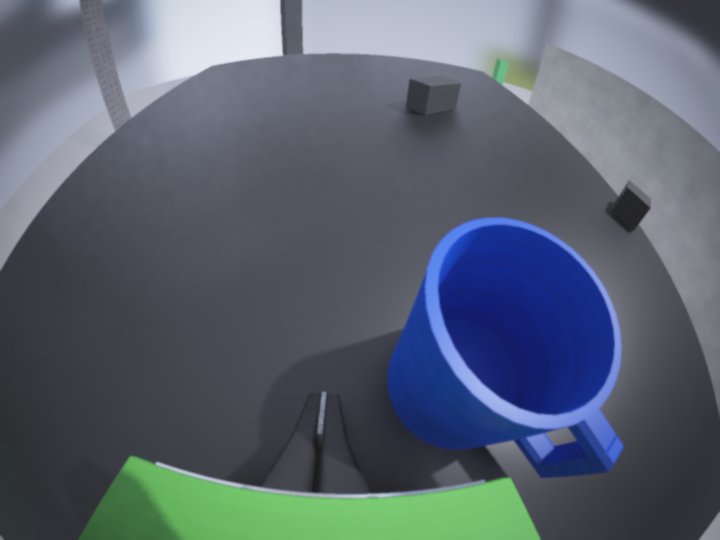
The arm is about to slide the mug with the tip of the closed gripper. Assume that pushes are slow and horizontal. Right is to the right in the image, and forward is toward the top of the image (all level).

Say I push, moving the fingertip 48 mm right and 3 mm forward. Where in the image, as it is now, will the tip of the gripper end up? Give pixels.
[425, 391]

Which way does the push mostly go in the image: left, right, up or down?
right

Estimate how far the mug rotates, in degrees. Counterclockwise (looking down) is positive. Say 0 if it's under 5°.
0
